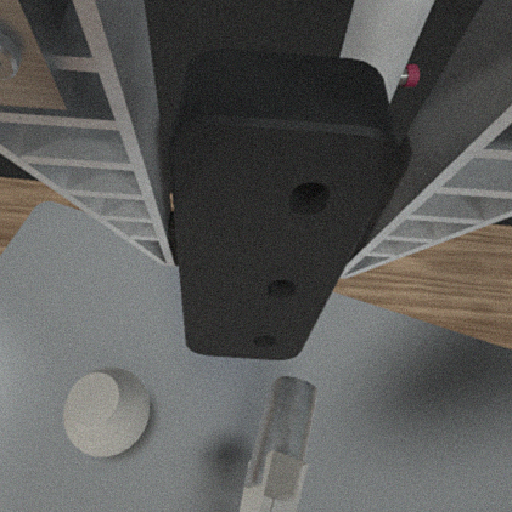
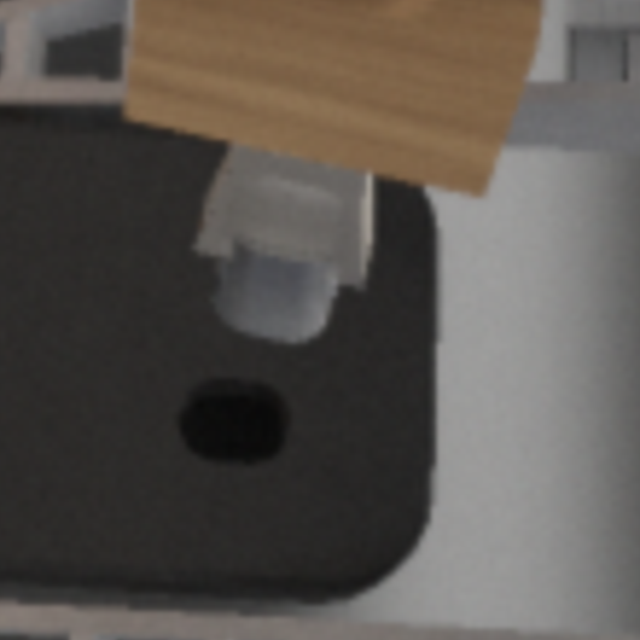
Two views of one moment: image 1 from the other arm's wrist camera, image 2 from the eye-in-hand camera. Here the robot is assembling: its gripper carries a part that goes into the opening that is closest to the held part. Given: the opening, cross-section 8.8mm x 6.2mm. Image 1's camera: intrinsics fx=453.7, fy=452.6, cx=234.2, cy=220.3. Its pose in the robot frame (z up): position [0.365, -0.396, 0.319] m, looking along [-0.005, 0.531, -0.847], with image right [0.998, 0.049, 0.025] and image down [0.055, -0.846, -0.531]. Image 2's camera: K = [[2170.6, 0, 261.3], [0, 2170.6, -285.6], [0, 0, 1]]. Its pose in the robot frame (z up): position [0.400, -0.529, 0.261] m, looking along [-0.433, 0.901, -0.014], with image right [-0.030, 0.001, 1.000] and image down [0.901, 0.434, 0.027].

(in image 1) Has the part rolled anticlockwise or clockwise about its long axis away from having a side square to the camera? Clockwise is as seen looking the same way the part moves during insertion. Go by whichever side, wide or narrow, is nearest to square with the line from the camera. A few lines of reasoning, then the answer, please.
Across its leading end, its midline runs from (273, 380) to (313, 395)
Square to the camera, that would run from (273, 381) to (314, 393)
So it's rolled about 14° clockwise
=> clockwise
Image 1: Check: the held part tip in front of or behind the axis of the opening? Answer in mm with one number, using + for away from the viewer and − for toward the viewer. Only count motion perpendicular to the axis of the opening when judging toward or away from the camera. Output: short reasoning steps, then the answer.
Leading end at (293, 387), opening at (309, 199)
Gap along the axis ≈ 30.3 mm
Pushed straight in, it lands at (288, 194)
Its miss has a component of 6.0 px toward the viewer
Scale that way ≈ 3.81 px/mm
Offset = 6.0 / 3.81 = 1.6 mm
=> -1.6
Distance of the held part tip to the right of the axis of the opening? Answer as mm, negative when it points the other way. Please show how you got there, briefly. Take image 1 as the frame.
Leading end at (293, 387), opening at (309, 199)
Gap along the axis ≈ 30.3 mm
Pushed straight in, it lands at (288, 194)
Its miss has a component of 20.3 px to the left
Scale that way ≈ 6.23 px/mm
Offset = 20.3 / 6.23 = 3.3 mm
=> -3.3
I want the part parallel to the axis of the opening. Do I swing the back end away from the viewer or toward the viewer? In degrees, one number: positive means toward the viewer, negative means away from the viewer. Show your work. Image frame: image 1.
If it were straight, the part would be seen about 75° from end-on
It's seen about 71° from end-on
Its back end leans 75 - 71 = 4° toward the viewer, so its leading end points away from the viewer
=> -4
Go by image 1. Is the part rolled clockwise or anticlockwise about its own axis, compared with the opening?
clockwise
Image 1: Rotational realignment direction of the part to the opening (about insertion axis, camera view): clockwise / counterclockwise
counterclockwise
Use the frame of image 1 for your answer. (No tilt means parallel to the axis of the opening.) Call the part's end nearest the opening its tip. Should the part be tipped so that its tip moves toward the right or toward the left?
Its tip should move toward the left.
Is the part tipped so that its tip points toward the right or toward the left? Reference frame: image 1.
Its tip points toward the right.
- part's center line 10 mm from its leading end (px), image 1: (273, 475)
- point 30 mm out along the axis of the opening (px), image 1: (320, 388)
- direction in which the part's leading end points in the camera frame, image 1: [0.30, -0.76, 0.58]
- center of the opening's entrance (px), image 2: (234, 420)
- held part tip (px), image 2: (270, 302)
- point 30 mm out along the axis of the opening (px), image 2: (253, 357)
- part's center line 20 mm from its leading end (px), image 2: (303, 154)
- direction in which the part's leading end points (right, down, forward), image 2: [-0.09, 0.64, 0.76]
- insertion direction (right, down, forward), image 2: [-0.05, 0.43, 0.90]
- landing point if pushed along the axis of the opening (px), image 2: (249, 375)
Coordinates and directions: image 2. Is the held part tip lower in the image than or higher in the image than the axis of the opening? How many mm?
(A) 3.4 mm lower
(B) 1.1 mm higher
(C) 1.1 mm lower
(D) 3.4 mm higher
D
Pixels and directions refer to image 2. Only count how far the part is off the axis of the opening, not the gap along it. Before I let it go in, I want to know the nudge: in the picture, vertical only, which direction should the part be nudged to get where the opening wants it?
Down
